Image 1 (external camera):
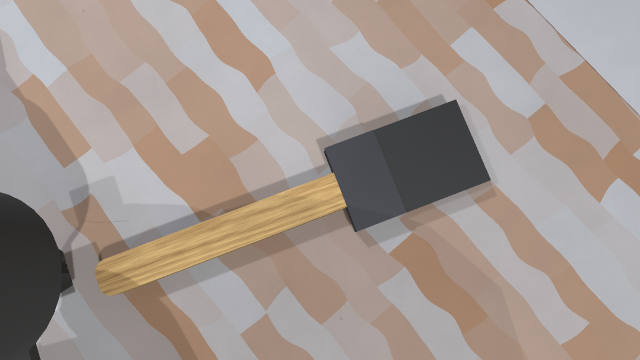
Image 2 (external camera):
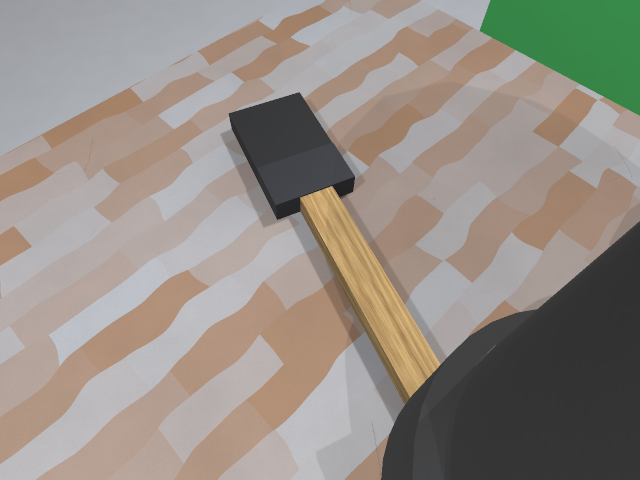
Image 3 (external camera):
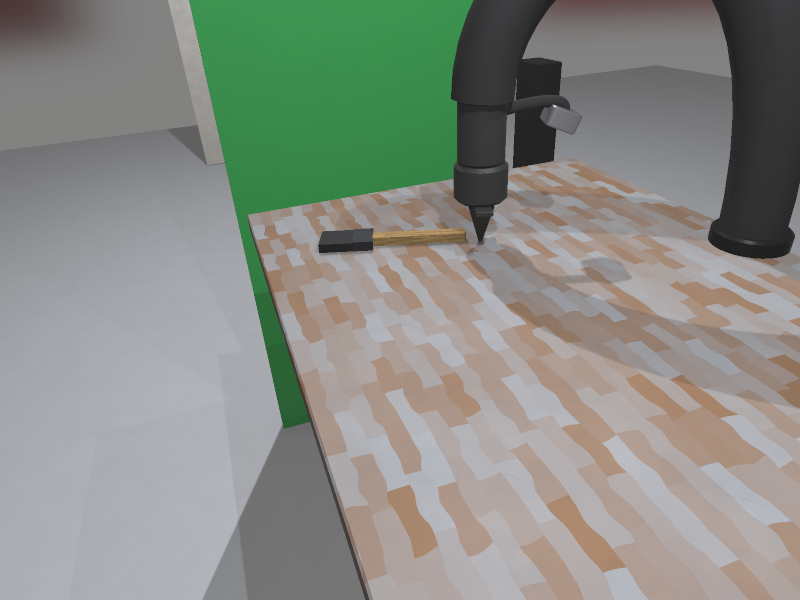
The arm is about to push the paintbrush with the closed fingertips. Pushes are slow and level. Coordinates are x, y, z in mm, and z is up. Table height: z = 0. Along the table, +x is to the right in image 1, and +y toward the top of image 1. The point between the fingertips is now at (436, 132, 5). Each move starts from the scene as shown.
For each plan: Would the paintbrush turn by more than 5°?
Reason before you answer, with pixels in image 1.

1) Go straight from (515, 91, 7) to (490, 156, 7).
Center of mass: (327, 195)
Path: (218, 357) to (173, 221)
Looking along the push, its line passes 77 mm left of the center of mass.
Pushing on the left turns it clockwise.
Answer: Yes.

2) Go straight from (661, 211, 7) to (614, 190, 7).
Center of mass: (327, 195)
Path: (511, 112) to (420, 153)
The line of the push goes through the center of mass.
That leaves almost no lever to turn it.
Answer: No.
